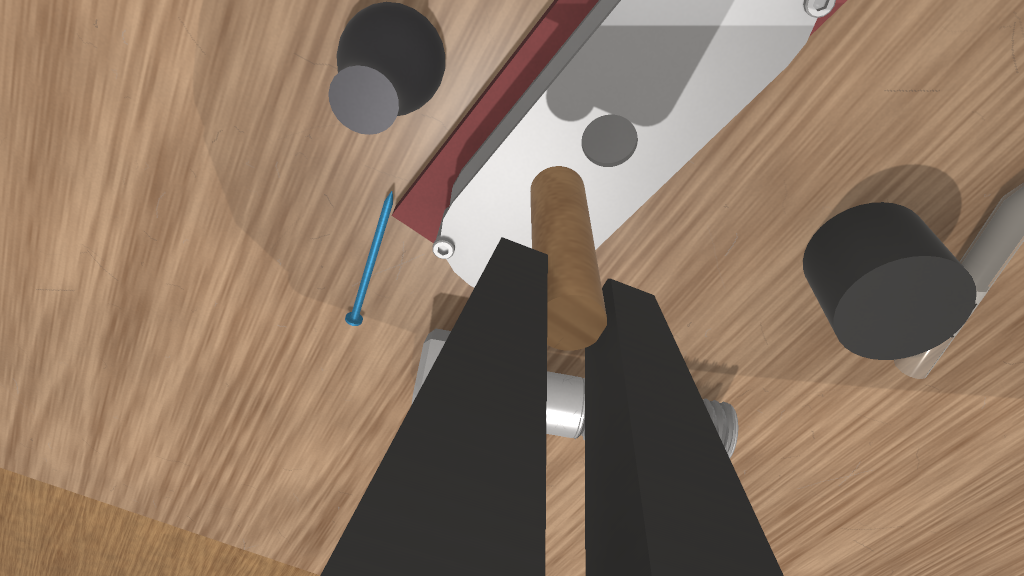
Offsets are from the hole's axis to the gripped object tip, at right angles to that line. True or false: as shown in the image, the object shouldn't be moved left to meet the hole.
True
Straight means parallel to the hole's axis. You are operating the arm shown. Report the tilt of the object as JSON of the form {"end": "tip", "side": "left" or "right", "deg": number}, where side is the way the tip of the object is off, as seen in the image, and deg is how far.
{"end": "tip", "side": "left", "deg": 3}
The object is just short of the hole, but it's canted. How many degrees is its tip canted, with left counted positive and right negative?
+3°
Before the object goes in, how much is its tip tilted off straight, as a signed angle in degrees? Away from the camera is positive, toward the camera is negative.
-2°
